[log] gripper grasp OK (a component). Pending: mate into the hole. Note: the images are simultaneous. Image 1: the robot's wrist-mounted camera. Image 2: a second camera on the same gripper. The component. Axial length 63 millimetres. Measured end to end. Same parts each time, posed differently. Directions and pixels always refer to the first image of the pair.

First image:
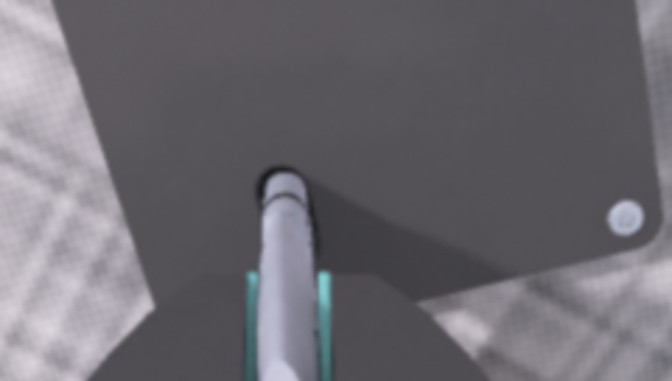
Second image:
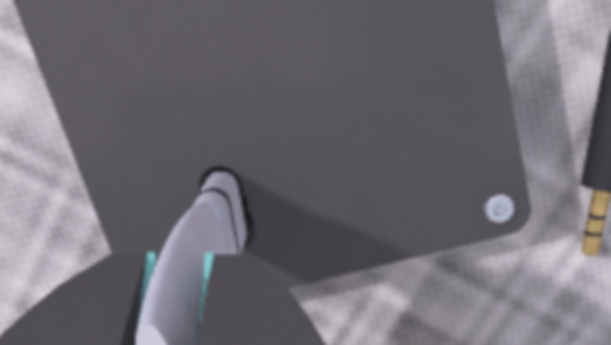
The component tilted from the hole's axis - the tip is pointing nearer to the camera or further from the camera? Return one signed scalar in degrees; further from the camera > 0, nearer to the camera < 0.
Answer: 1
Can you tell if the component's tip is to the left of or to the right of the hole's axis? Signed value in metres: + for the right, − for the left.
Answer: 0.0001
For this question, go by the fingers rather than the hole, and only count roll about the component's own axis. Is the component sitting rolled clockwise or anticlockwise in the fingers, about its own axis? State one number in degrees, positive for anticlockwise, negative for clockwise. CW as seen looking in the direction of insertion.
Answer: 8
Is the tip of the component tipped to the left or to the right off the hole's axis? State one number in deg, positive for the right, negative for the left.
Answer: 0
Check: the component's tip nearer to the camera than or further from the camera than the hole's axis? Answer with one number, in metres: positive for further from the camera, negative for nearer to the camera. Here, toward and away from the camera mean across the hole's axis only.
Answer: -0.0005

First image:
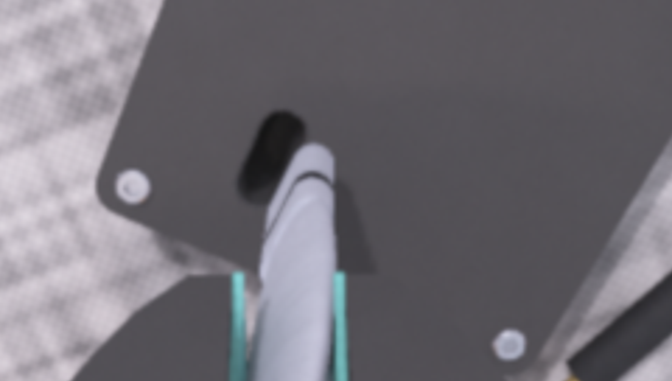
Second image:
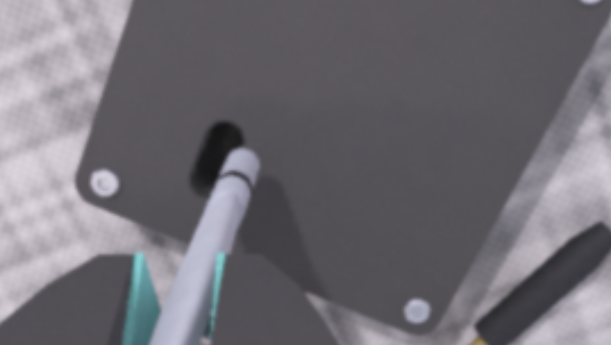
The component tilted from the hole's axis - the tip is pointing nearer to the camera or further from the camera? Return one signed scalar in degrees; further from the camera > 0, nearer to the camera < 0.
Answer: -4
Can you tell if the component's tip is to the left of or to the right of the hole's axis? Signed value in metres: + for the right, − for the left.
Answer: 0.0043
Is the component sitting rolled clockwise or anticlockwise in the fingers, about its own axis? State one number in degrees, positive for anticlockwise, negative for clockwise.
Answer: -26
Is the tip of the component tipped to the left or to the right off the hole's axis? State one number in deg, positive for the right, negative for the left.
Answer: 2
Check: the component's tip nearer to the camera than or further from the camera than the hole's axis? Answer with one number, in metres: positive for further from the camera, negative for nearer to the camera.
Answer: 0.0007

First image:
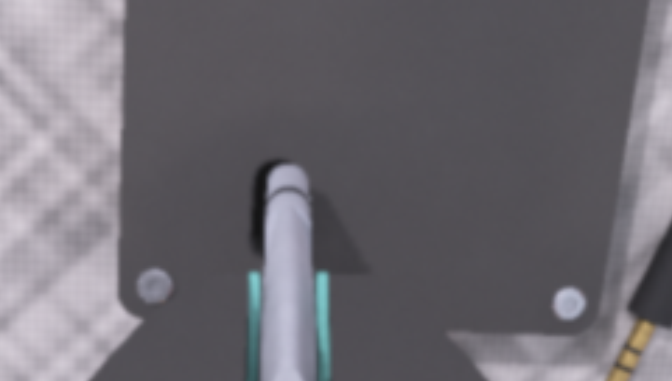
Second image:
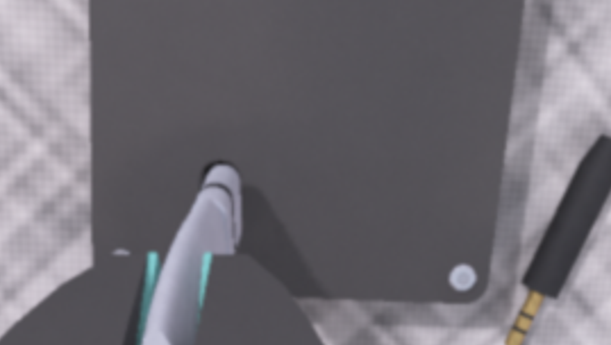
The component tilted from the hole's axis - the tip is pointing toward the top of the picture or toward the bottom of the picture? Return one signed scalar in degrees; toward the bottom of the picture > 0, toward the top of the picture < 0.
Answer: -7
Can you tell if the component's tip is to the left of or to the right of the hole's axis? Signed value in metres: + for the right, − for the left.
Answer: 0.0011
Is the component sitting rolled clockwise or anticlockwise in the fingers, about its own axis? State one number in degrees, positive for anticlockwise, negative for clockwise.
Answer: 0
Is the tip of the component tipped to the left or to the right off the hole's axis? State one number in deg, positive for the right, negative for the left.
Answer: 6
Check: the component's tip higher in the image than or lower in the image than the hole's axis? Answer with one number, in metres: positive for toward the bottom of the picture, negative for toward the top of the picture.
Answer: -0.0014

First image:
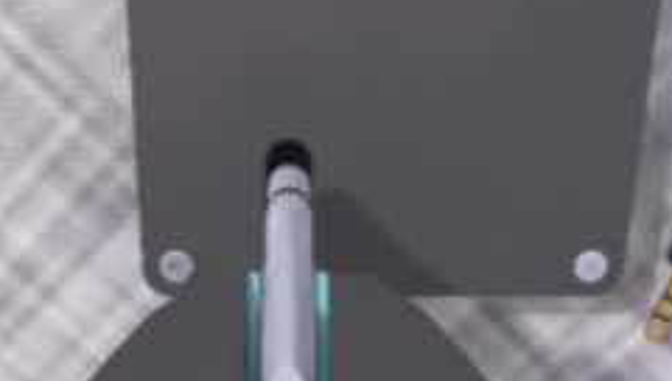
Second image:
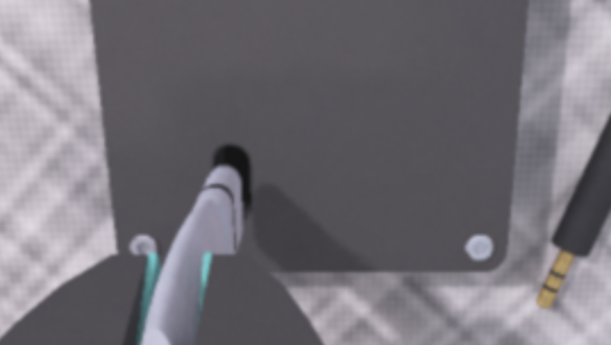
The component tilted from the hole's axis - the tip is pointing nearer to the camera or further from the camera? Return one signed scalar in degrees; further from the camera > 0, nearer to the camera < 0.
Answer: 0
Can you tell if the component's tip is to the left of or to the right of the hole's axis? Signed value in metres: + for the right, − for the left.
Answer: 0.0000
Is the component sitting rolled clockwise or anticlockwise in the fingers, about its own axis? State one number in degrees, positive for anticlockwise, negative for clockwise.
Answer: 0
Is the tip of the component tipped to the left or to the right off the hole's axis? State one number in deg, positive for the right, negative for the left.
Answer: 0
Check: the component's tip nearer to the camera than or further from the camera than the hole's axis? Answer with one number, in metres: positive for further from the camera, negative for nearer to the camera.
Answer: 0.0000

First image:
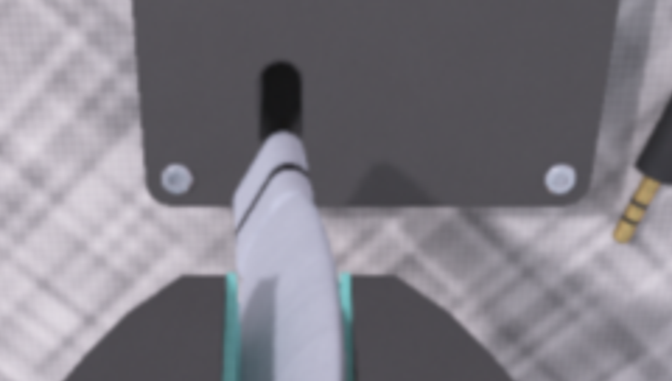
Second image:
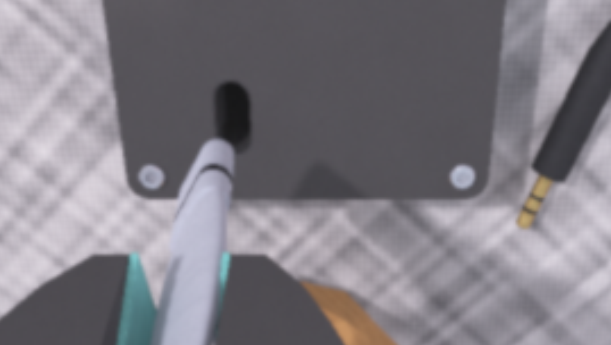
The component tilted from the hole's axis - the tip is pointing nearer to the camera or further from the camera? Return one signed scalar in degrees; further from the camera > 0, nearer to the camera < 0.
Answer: 0
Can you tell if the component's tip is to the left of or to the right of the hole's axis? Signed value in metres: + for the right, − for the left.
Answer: -0.0016
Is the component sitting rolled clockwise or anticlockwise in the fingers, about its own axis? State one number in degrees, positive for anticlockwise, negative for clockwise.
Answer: -30
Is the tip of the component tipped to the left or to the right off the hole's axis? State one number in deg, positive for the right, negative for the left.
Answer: -4
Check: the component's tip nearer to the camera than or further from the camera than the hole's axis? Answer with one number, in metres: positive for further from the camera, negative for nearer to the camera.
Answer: -0.0008
